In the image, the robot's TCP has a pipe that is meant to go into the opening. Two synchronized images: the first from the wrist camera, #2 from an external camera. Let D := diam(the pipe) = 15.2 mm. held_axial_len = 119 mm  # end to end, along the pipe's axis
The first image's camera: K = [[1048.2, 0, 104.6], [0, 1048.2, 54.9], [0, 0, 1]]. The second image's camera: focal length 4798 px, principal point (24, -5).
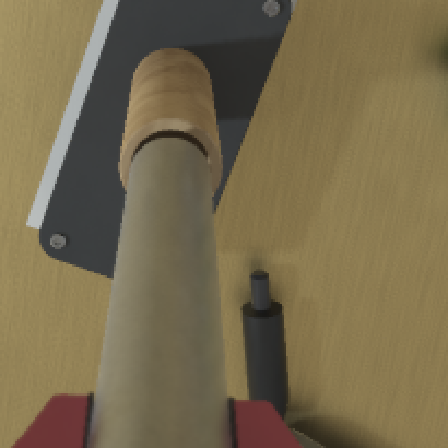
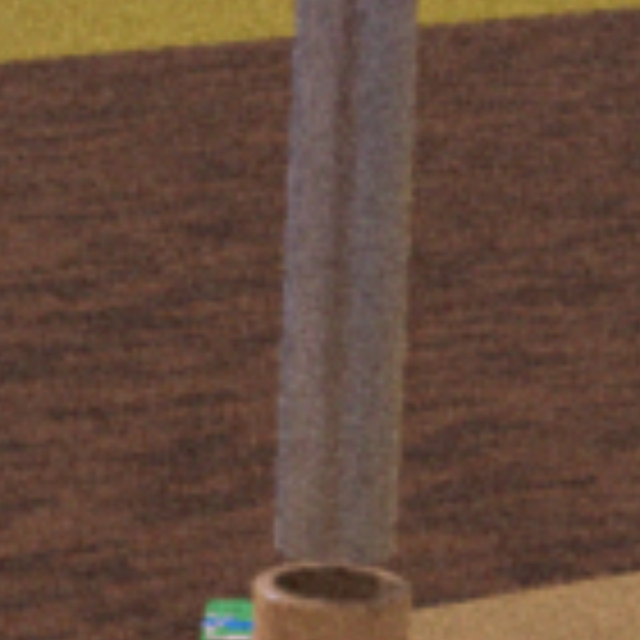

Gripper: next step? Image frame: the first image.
It's lined up and straight, so push it straight in.
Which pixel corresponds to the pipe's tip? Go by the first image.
(169, 176)
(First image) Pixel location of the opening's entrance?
(170, 168)
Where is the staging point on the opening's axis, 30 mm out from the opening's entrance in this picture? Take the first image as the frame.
(170, 226)
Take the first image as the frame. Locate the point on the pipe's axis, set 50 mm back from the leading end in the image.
(165, 291)
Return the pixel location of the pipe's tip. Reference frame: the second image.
(334, 548)
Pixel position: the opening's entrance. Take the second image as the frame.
(333, 584)
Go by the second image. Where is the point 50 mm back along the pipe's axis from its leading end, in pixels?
(350, 157)
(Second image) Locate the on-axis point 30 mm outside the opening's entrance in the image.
(344, 351)
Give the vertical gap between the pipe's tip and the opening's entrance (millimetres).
4.6 mm
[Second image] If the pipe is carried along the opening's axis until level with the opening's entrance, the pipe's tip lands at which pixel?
(332, 583)
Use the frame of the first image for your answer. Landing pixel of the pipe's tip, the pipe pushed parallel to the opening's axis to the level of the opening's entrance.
(170, 168)
